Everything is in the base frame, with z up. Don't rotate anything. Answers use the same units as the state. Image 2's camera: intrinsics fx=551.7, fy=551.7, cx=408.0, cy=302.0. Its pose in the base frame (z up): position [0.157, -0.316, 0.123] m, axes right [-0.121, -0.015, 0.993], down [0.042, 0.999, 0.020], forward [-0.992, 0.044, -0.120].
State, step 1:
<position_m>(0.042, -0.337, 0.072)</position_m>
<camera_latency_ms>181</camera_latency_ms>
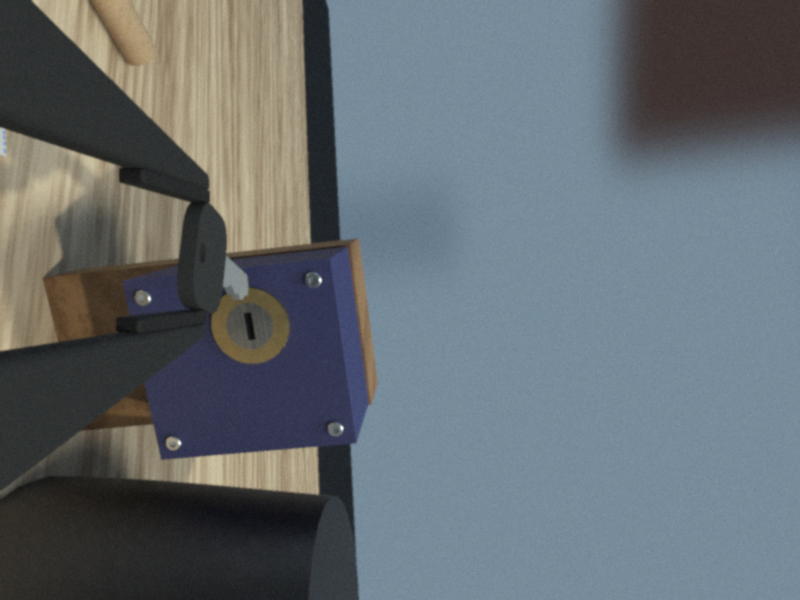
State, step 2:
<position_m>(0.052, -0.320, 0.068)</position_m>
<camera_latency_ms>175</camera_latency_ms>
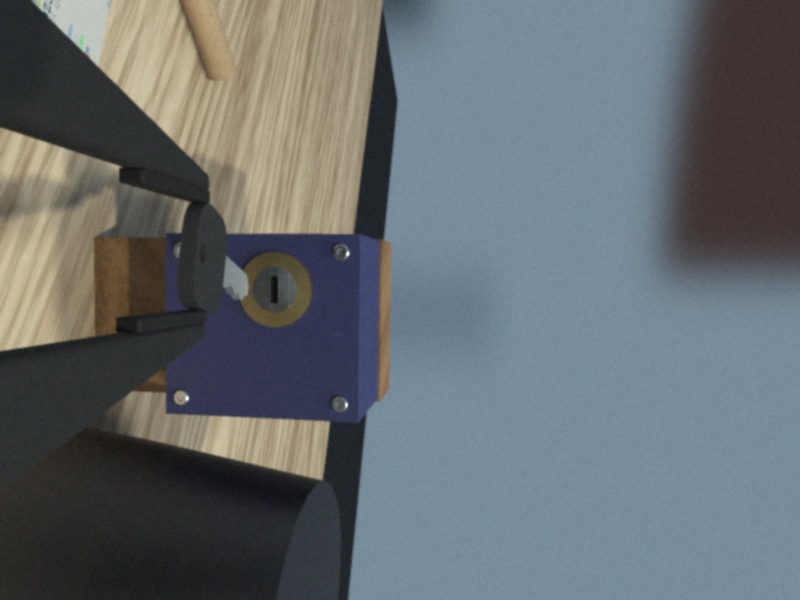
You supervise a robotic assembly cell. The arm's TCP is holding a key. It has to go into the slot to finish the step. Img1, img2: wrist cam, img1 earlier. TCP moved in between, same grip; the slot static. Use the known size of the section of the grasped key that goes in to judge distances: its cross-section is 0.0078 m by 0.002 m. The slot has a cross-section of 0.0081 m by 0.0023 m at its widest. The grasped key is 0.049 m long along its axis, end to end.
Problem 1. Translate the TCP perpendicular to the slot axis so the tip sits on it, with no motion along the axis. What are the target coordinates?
(0.052, -0.320, 0.071)
